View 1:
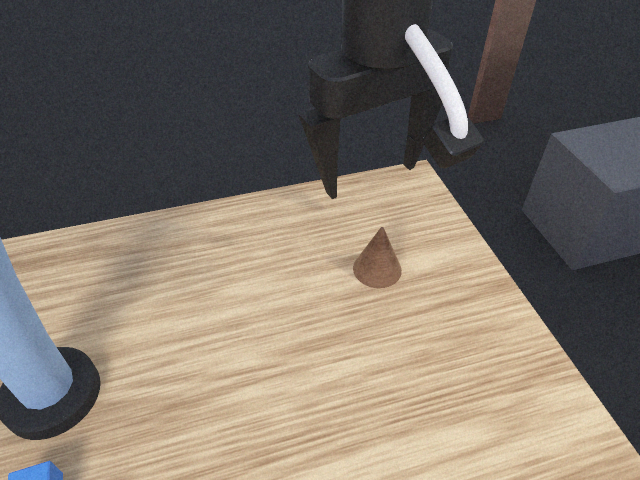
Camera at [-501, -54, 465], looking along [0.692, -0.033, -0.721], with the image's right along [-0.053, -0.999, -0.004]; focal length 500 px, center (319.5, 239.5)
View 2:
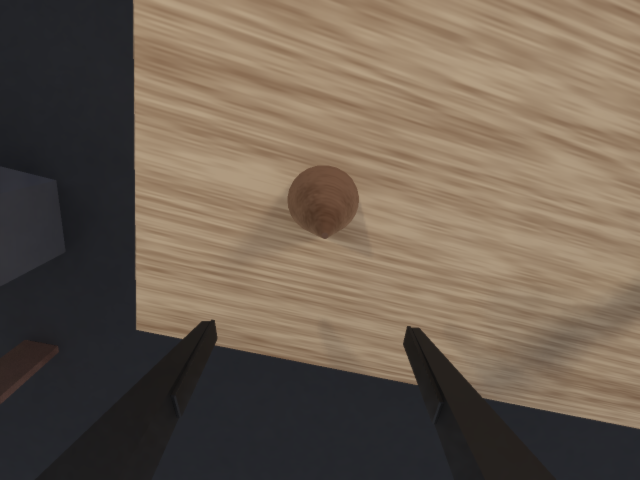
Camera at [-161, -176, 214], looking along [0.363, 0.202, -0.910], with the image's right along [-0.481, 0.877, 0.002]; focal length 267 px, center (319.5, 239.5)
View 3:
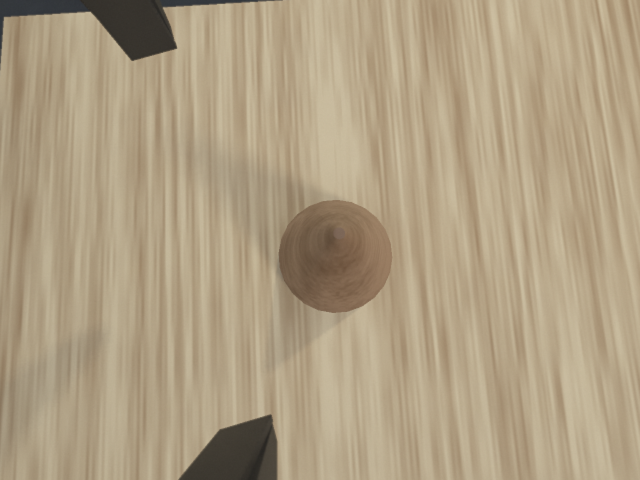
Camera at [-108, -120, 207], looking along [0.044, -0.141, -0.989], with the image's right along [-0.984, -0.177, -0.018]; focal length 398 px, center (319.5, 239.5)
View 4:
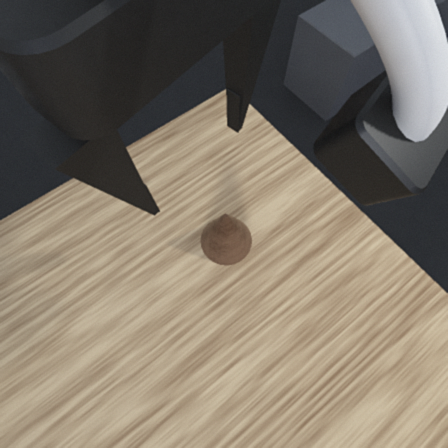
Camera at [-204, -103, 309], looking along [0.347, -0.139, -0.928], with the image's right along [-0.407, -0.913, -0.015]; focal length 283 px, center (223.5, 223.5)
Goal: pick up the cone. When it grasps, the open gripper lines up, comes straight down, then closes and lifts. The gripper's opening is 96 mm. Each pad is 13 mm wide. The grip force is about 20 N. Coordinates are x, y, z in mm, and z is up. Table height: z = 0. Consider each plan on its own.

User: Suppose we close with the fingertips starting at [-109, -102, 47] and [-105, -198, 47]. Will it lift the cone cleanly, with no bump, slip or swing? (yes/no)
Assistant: yes

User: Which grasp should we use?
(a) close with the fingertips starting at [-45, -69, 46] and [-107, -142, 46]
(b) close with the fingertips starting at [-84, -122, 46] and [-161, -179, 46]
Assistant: (b)

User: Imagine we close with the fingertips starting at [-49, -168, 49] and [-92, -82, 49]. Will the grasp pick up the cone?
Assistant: No.

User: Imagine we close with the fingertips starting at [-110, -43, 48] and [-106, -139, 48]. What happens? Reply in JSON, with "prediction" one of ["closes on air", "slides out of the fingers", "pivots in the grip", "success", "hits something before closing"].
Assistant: {"prediction": "hits something before closing"}

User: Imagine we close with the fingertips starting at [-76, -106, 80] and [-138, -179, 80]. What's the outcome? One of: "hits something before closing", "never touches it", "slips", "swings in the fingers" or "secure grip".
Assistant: never touches it
